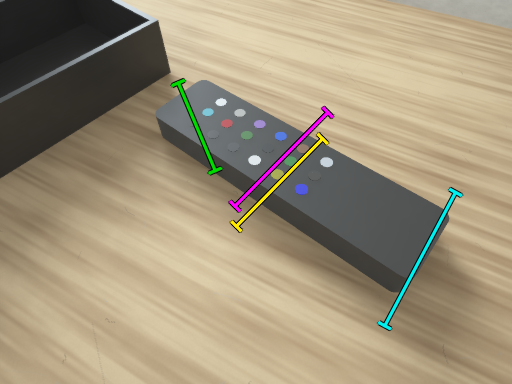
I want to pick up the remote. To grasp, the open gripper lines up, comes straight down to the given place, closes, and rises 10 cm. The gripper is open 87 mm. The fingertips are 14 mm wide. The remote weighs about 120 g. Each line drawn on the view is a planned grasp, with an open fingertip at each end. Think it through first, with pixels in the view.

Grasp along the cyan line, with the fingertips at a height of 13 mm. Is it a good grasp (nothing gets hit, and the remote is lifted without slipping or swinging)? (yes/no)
Open fingertips: (384, 325) and (455, 192)
Way in: clear.
The fingers overlap it by 6 mm from their tips.
Width at the pads: 45 mm
Once gripped, the pads press on it head-on.
Weight: about 120 g
Center of mass: (283, 168), 84 mm horizontally from the middle of where it's gripped
The pads can hold that.
Answer: yes
